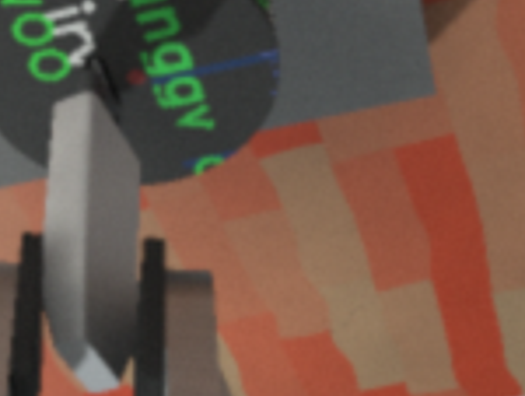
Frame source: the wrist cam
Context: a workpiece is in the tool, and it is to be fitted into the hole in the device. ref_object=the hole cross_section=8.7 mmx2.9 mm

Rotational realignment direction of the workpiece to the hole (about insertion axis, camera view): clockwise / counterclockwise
clockwise

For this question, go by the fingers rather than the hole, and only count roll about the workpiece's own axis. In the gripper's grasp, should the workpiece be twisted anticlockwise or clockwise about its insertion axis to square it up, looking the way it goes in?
Clockwise

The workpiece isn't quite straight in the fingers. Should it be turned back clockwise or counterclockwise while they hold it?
It should be turned back clockwise, 28 degrees.
